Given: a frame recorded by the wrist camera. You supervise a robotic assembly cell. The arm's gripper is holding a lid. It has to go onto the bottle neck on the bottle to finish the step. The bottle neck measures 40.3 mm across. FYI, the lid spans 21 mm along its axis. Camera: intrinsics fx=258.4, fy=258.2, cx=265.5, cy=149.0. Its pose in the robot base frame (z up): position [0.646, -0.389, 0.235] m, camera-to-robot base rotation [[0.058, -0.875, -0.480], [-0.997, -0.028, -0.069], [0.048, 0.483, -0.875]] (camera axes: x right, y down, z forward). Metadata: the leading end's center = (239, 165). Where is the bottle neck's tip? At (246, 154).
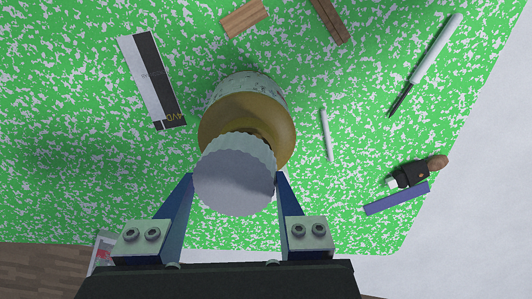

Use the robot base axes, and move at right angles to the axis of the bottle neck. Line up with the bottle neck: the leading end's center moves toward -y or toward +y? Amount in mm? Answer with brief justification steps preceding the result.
Move to the right ≈ 4.0 mm, along [-0.03, -1.00, 0.00]
Move further from the camera ≈ -1.4 mm, along [-1.00, 0.03, 0.00]
y: 4.0 × -1.0 + -1.4 × 0.03 = -4.0 mm
Final answer: 4.0 mm -y
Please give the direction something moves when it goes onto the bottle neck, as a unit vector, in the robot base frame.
[0.00, 0.00, -1.00]
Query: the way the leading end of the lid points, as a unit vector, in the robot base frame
[0.01, -0.14, -0.99]
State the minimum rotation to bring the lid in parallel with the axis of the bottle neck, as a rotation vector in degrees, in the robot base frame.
[8, 1, 0]
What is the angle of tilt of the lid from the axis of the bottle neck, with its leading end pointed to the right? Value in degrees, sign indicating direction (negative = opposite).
8
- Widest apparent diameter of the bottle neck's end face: 60 px
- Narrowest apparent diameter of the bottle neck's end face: 51 px
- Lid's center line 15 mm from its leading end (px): (235, 179)
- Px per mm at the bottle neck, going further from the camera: 1.3
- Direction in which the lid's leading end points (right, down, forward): [0.10, -0.48, 0.87]
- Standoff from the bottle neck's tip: 10.7 mm
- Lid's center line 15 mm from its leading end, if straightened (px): (238, 179)
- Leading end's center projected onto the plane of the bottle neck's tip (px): (240, 156)
